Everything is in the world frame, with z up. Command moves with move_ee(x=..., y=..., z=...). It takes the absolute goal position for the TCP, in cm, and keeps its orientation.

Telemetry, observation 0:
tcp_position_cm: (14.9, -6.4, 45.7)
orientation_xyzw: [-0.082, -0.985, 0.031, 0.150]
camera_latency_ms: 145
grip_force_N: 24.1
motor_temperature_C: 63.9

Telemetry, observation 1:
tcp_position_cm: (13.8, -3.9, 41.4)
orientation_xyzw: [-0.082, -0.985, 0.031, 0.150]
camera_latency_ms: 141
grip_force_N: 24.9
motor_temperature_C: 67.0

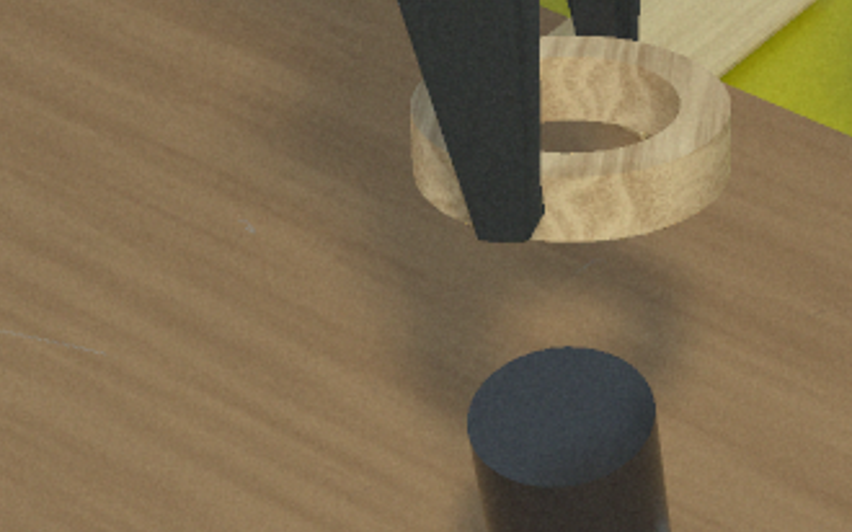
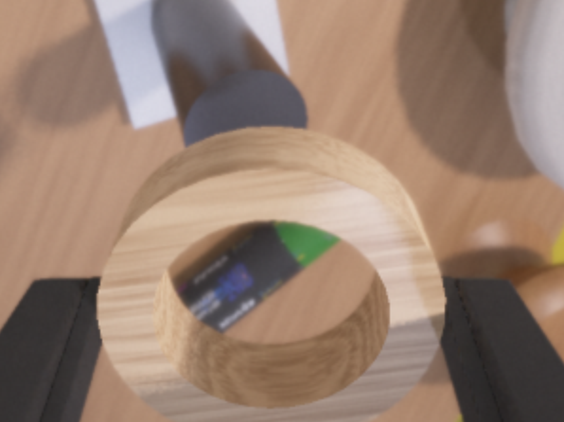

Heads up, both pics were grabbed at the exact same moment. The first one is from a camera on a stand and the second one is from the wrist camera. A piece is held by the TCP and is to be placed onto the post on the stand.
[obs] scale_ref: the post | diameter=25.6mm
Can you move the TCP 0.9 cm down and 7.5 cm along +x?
move_ee(x=21.3, y=-3.9, z=40.5)
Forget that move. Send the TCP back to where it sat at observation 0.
move_ee(x=14.9, y=-6.4, z=45.7)
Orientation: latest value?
[-0.082, -0.985, 0.031, 0.150]
